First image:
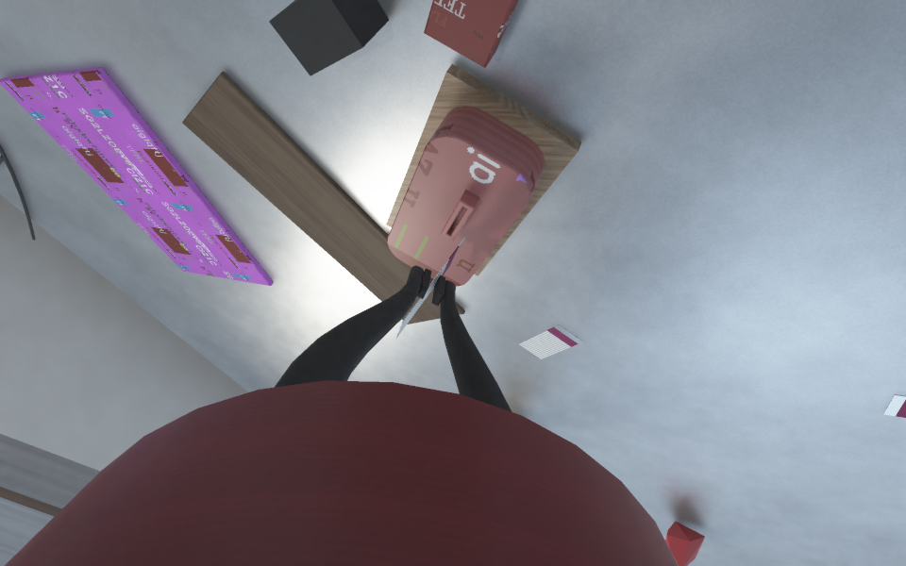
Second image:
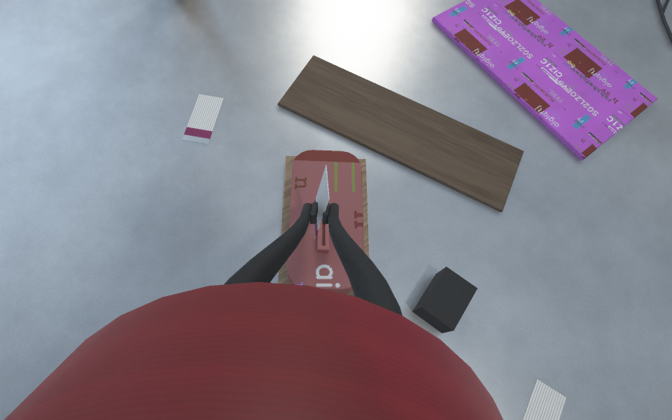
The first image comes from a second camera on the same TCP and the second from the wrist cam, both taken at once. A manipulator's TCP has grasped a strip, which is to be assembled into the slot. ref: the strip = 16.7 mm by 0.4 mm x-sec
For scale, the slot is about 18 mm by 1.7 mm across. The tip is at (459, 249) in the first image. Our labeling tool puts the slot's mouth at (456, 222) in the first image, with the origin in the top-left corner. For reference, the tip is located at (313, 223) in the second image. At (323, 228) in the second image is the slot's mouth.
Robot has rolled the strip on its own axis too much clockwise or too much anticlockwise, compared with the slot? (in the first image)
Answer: anticlockwise

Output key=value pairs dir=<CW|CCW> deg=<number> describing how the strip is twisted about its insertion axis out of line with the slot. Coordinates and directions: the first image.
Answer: dir=CCW deg=4

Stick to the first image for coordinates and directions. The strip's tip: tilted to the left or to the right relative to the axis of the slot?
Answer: Right

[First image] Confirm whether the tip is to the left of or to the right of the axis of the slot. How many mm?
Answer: 5 mm right

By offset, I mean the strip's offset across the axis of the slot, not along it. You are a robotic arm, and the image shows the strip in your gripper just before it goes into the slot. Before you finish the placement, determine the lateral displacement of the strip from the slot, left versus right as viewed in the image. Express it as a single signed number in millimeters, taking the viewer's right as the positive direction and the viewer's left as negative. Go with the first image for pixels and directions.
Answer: +5 mm

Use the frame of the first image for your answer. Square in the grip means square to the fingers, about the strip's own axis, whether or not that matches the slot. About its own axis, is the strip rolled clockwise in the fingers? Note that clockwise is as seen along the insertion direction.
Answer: No

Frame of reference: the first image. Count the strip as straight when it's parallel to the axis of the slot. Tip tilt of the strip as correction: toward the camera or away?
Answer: As correction, the tip should be tilted 7° away from the camera.

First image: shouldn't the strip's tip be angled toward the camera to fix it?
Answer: no
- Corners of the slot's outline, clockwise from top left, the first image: (462, 206), (466, 209), (450, 236), (446, 234)
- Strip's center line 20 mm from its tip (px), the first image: (428, 291)
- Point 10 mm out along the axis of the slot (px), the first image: (445, 241)
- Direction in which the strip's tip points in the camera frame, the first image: [0.51, -0.73, 0.46]
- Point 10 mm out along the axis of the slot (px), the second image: (324, 222)
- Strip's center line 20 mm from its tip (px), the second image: (320, 203)
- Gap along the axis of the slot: 11 mm
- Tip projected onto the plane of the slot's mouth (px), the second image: (313, 231)
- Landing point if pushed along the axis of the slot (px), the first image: (470, 227)
